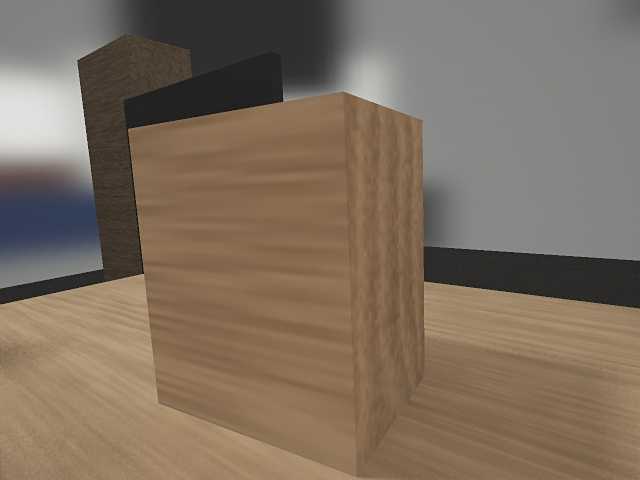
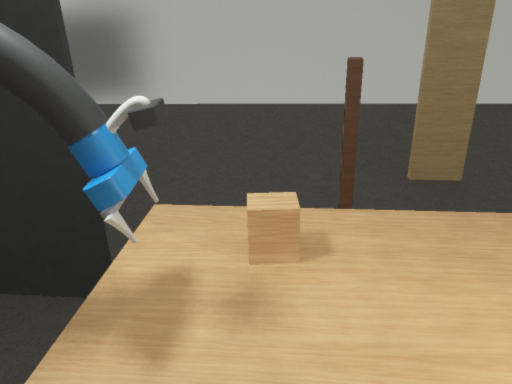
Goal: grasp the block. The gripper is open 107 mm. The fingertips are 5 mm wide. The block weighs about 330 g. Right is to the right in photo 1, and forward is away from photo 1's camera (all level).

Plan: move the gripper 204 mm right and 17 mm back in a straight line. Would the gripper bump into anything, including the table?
No
